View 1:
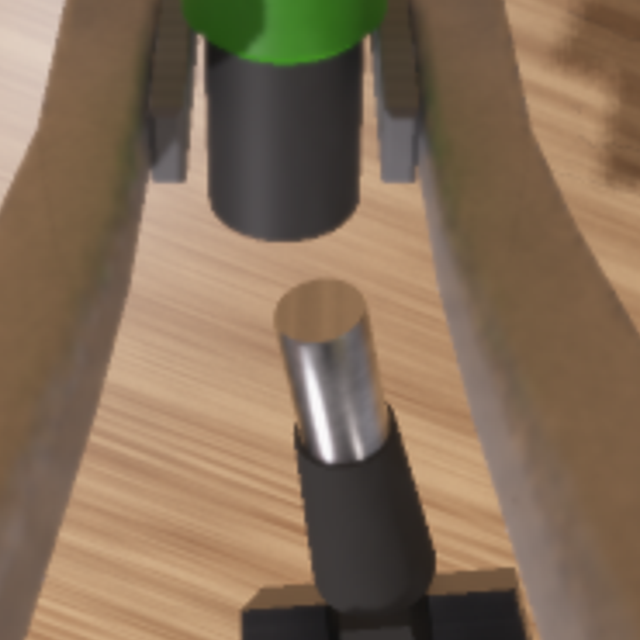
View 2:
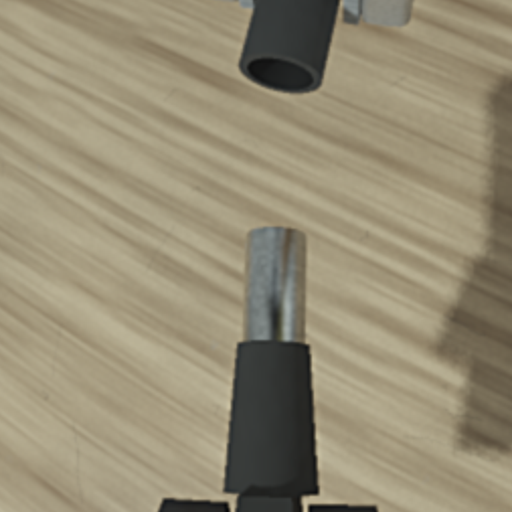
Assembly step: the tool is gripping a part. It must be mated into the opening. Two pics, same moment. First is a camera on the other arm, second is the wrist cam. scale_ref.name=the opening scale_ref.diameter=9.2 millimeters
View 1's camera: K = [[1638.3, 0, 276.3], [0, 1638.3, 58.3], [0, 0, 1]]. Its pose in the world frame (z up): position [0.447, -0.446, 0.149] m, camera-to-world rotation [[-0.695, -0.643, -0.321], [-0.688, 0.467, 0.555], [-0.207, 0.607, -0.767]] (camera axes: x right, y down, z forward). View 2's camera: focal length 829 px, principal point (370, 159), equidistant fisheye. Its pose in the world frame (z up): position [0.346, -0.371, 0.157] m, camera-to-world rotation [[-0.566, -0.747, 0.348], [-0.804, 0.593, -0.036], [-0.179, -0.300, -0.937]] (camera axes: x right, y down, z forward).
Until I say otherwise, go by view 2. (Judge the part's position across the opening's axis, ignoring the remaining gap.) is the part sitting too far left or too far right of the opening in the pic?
too far right
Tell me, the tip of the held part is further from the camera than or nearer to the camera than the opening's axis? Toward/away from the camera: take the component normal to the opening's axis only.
further
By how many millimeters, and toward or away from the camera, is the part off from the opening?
7.9 mm away from the camera.
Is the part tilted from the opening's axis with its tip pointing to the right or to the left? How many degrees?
9.8° left
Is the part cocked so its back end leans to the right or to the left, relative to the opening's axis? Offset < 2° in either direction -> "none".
right
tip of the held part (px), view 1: (319, 309)
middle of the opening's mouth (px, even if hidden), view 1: (284, 193)
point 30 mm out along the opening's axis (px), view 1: (283, 465)
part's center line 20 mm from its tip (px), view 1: (352, 464)
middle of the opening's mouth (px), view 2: (280, 74)
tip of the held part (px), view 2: (276, 234)
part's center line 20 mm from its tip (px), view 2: (272, 381)
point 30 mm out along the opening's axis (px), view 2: (230, 291)
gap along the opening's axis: 19.6 mm
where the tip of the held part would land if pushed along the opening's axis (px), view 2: (305, 104)
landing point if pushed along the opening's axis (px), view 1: (322, 128)
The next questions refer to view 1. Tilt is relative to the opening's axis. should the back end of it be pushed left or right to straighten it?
left
